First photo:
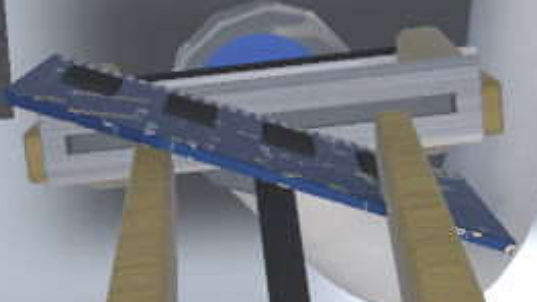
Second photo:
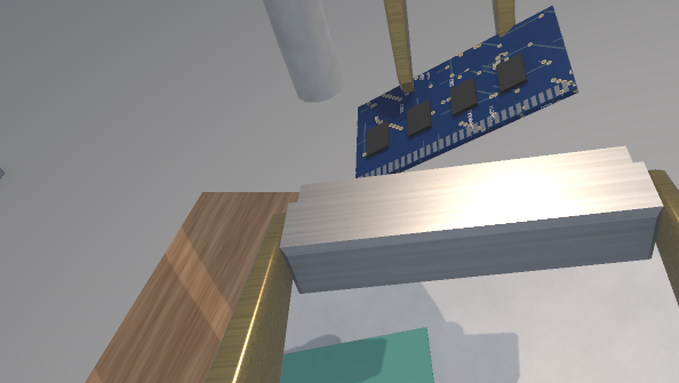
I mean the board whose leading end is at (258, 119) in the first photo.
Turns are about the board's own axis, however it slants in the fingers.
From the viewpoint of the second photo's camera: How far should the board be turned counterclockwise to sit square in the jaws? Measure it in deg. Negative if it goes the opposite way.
-23

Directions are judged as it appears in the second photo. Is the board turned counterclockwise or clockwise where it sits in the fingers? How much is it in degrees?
counterclockwise, 23°

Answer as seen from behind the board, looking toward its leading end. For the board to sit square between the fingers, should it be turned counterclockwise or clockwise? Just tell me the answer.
counterclockwise

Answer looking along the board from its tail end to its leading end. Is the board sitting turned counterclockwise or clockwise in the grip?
clockwise
